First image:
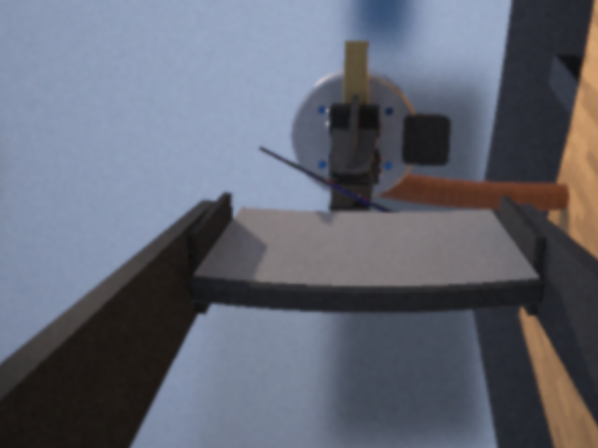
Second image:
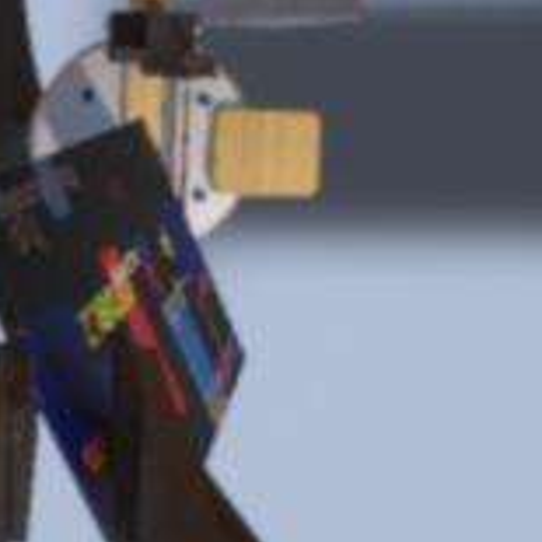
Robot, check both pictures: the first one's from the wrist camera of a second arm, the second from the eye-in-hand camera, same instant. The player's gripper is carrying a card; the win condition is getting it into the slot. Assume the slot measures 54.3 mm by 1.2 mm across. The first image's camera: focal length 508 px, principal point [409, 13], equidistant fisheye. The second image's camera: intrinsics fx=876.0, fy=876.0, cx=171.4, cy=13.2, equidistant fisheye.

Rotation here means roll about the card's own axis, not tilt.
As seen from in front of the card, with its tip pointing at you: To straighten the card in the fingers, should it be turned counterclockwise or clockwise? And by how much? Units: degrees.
counterclockwise, 26 degrees
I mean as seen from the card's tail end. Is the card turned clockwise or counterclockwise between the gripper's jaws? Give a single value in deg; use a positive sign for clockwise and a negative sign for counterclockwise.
-26
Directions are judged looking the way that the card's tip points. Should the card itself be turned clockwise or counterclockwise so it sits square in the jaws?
clockwise
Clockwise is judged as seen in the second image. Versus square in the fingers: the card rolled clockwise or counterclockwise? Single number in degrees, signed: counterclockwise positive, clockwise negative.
26
